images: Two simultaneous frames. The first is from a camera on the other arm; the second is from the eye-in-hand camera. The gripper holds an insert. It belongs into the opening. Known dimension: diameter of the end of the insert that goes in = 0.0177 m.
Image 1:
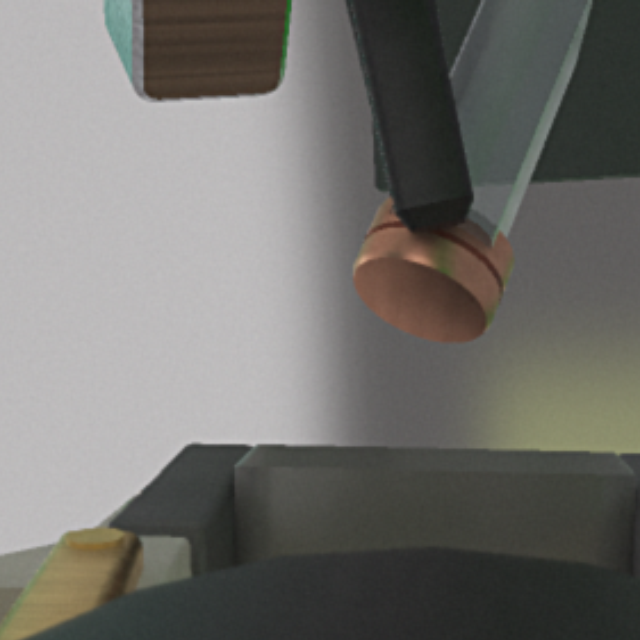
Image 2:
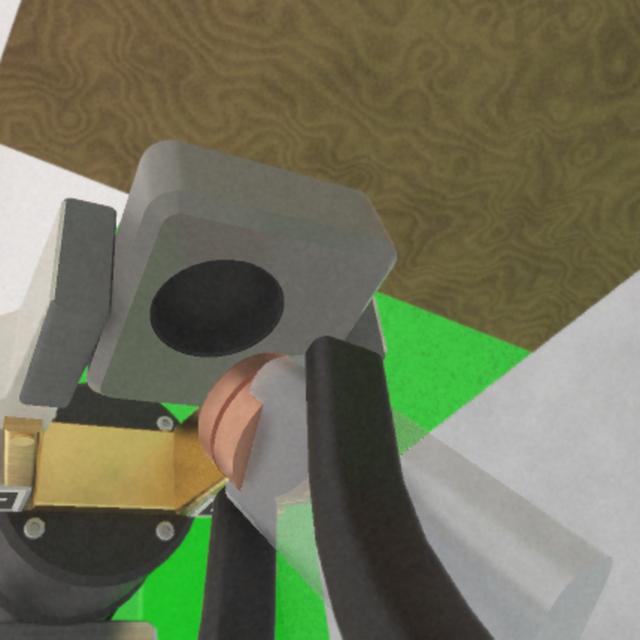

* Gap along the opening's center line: 17.4 mm
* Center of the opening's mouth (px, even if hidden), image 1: (393, 449)
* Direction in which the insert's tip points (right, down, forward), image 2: [-0.61, -0.36, 0.71]
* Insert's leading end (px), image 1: (419, 302)
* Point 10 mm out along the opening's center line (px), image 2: (227, 359)
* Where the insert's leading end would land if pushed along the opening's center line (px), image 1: (416, 449)
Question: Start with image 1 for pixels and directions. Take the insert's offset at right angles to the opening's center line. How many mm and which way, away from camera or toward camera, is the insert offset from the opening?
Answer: 1.3 mm toward the camera.
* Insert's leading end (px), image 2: (250, 407)
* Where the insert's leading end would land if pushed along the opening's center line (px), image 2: (232, 319)
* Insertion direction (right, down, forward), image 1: [-0.02, 1.00, 0.07]
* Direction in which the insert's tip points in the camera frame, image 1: [-0.34, 0.89, -0.31]
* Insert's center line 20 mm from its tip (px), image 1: (475, 169)
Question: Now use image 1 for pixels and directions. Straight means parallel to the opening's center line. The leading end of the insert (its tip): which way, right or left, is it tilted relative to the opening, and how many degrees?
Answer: Left, 19°
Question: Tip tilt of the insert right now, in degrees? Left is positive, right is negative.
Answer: +19°
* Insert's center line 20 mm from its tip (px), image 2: (347, 491)
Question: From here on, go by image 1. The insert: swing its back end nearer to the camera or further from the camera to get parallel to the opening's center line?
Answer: Nearer
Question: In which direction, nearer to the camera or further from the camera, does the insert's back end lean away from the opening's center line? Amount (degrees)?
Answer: 23° further
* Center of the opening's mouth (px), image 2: (218, 311)
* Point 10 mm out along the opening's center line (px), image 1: (395, 365)
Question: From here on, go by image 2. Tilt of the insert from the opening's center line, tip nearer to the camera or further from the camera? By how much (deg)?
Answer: 12° further
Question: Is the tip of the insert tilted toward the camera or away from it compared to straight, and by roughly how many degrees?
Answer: Away from the camera, 12°
